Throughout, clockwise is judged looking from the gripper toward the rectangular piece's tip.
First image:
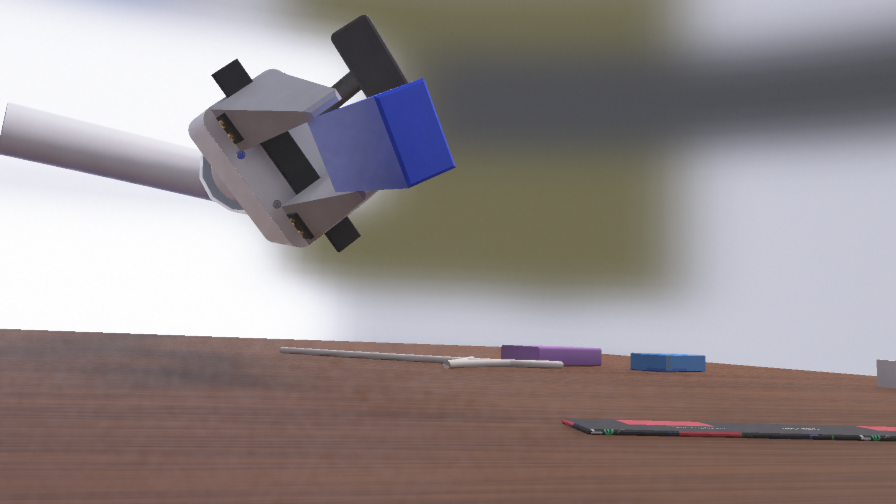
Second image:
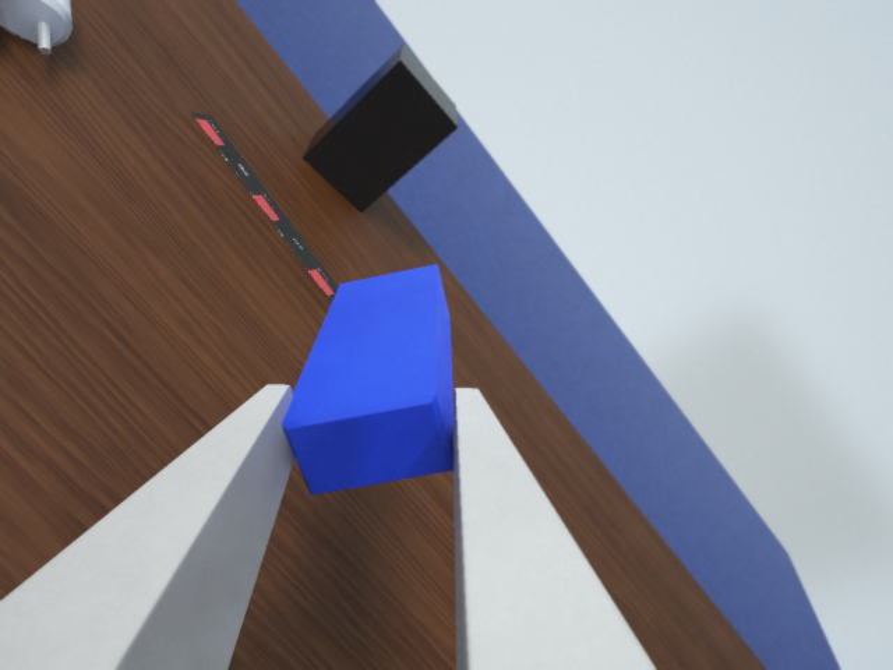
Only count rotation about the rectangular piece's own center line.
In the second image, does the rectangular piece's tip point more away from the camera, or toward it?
away
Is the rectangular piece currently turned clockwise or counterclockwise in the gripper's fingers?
counterclockwise
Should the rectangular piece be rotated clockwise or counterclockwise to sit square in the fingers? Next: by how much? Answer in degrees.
13° clockwise
